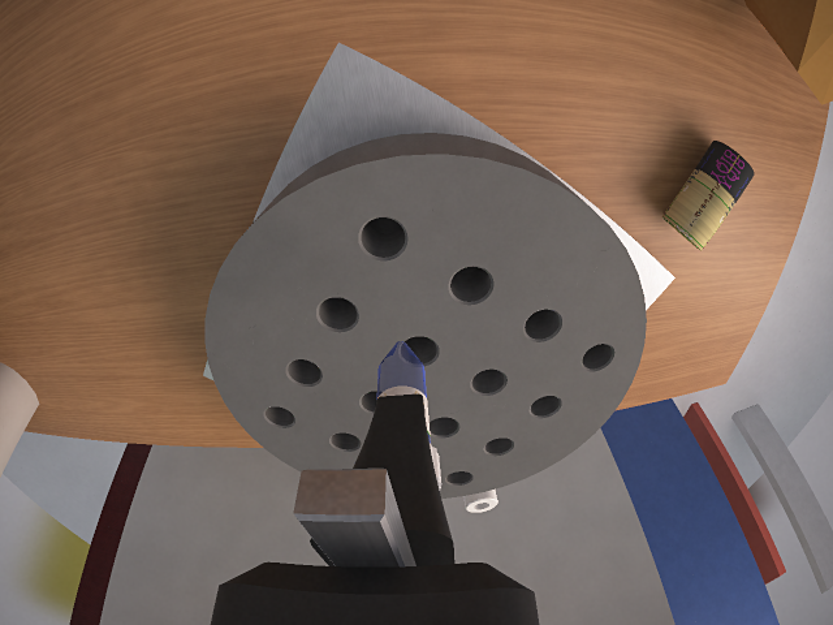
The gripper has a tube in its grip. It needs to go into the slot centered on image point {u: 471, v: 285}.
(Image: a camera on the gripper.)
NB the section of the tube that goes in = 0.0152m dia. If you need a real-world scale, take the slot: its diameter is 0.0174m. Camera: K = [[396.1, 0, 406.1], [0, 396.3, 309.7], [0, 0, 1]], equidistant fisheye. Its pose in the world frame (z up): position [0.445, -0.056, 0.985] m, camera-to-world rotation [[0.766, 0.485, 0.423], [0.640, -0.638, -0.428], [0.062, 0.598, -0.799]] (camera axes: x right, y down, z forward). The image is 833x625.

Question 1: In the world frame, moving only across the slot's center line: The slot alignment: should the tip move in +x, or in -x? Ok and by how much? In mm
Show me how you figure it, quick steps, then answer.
Move right ≈ 29.4 mm, along [0.67, 0.74, 0.06]
Move away from the camera ≈ 0.3 mm, along [0.74, -0.67, 0.05]
x: 29.4 × 0.67 + 0.3 × 0.74 = 19.9 mm
Answer: 19.9 mm +x

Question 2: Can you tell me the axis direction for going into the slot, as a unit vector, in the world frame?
[0.07, 0.01, -1.00]

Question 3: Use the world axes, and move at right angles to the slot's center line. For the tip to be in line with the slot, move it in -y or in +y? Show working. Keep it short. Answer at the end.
Move right ≈ 29.4 mm, along [0.67, 0.74, 0.06]
Move away from the camera ≈ 0.3 mm, along [0.74, -0.67, 0.05]
y: 29.4 × 0.74 + 0.3 × -0.67 = 21.6 mm
Answer: +y

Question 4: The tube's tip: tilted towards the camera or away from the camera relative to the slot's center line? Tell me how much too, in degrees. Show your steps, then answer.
Tip at [400, 345]
20 mm back along its center line: [401, 385]
If it were straight, that would be at [400, 385]
The difference has a component of 0.3 px towards the camera
At about 2.25 px/mm, that's 0.3 / 2.25 = 0.1 mm
Its back end leans asin(0.1 / 20) = 0° that way
Answer: 0°

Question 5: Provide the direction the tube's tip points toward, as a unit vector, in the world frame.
[0.06, -0.01, -1.00]

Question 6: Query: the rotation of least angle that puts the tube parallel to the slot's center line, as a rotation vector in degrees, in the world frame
[1, -1, 0]
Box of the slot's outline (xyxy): [450, 267, 491, 303]
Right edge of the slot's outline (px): [491, 283]
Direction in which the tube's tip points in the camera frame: [-0.02, -0.56, 0.83]
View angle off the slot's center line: 32°
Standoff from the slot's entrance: 33.8 mm
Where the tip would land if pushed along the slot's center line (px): [401, 293]
